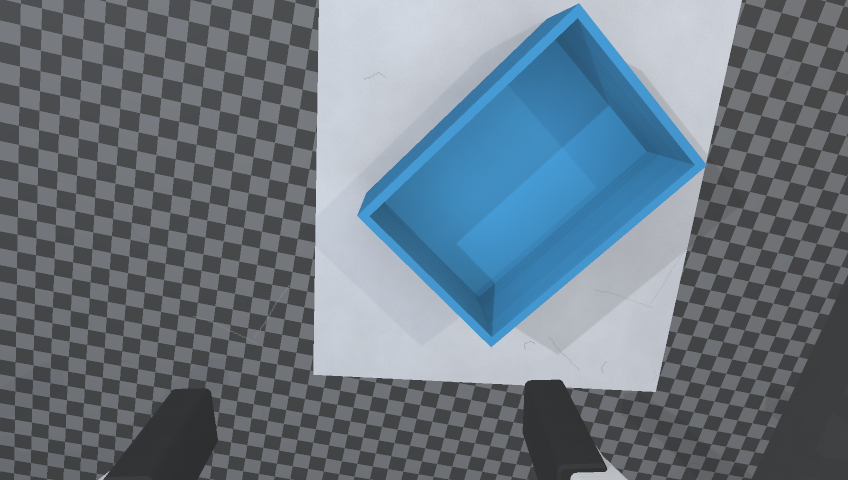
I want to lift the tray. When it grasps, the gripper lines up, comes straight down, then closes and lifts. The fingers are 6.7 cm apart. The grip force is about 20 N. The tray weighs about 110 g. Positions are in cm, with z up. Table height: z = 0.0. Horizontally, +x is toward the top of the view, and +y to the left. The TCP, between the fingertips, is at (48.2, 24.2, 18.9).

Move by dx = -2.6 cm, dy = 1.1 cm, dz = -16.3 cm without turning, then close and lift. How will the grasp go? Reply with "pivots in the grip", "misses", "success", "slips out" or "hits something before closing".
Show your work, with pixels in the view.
Open fingertips: (309, 272) and (437, 269)
Their height above the table: 2.5 cm
Way in: a finger hits the tray at (441, 297).
Answer: hits something before closing

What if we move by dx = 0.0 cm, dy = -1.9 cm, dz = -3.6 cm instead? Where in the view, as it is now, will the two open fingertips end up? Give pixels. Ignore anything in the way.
(327, 338) and (562, 332)

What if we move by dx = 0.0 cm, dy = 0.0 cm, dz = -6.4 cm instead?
(283, 300) and (484, 296)

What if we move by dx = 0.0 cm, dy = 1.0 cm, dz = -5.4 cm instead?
(244, 313) and (457, 308)
